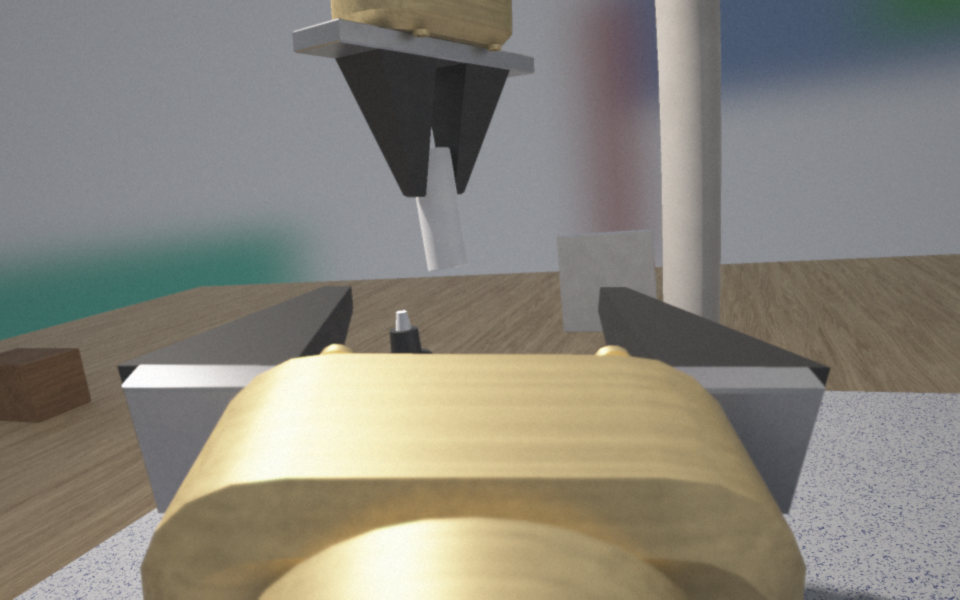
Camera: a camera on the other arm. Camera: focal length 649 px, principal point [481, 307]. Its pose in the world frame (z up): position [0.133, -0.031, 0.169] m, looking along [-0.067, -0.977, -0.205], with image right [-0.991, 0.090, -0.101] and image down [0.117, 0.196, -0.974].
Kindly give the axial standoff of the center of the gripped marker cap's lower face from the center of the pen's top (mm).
12 mm
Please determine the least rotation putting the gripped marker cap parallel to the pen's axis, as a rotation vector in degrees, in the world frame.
[-7, -3, 0]
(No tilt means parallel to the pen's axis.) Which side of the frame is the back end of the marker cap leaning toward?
Left
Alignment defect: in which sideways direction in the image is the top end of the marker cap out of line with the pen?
Left
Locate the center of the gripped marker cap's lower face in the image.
[448, 268]
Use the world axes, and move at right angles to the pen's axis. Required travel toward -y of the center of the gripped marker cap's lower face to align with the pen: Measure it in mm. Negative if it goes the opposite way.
-5
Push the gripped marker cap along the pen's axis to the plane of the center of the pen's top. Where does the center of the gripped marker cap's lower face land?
[452, 302]
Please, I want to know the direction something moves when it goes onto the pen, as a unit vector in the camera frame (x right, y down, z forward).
[0.10, 0.97, 0.20]
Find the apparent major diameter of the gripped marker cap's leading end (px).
41 px
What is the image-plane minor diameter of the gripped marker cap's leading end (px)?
1 px
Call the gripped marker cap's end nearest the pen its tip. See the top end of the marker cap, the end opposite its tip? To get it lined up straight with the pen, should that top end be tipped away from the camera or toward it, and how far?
Toward the camera, 7 degrees.
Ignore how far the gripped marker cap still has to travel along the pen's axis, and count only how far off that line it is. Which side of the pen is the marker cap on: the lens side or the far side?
the far side
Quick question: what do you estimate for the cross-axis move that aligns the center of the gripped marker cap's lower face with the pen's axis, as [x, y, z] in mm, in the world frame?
[17.6, 5.5, 0.0]
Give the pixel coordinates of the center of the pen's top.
[401, 311]
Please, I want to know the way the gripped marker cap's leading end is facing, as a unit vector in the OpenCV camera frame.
[0.16, 0.98, 0.08]
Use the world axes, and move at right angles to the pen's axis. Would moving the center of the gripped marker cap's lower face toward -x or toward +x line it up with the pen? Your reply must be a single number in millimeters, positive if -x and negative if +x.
-18
